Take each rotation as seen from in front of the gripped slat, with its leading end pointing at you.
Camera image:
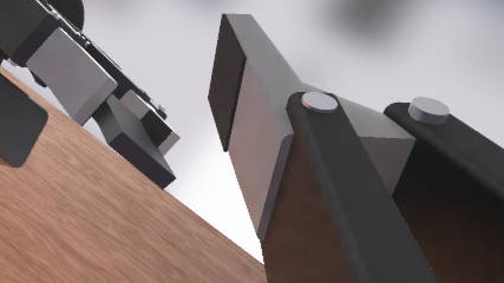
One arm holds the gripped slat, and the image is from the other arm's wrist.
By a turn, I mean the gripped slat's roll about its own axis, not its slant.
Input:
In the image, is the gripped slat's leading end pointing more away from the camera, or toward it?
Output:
Toward

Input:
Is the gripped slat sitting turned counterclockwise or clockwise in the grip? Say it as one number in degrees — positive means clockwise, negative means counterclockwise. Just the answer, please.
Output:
2
